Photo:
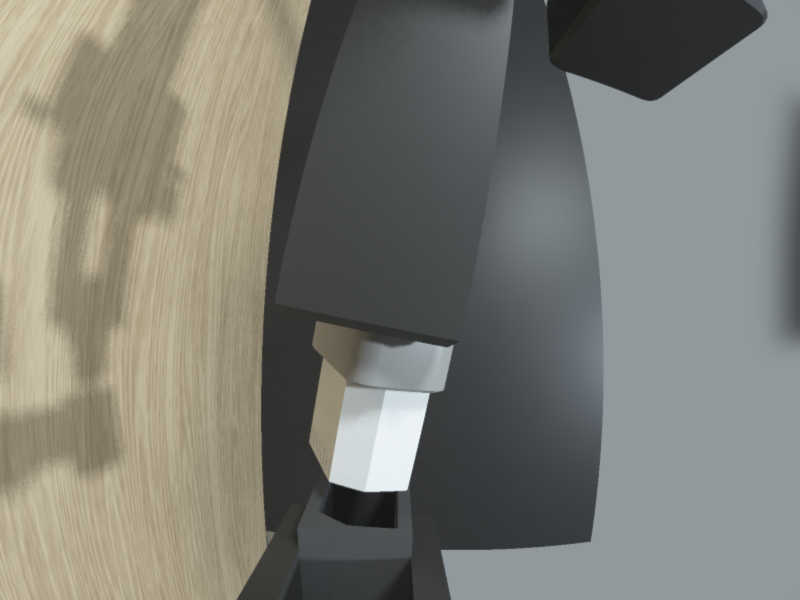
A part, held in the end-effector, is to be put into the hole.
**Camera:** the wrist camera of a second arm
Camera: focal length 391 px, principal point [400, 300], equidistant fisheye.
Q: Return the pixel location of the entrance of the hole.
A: [361, 492]
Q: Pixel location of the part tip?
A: [351, 462]
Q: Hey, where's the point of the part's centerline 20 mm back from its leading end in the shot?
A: [371, 353]
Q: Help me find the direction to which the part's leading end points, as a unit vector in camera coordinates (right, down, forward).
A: [-0.20, 0.98, 0.01]
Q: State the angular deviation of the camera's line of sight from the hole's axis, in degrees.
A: 60°
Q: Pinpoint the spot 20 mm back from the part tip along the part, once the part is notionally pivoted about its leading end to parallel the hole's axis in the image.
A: [354, 351]
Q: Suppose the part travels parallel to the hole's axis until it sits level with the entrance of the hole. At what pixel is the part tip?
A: [350, 487]
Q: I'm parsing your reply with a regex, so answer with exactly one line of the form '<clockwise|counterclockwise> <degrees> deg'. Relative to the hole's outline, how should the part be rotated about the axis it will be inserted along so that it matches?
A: clockwise 24 deg
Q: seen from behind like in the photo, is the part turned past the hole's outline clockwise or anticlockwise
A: anticlockwise
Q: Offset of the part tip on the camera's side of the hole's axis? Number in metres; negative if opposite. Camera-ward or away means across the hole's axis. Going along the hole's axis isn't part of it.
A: -0.0020
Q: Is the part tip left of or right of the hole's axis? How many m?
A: Left, 0.0020 m
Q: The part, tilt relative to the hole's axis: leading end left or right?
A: Left
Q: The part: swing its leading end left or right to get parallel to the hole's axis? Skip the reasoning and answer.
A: Right
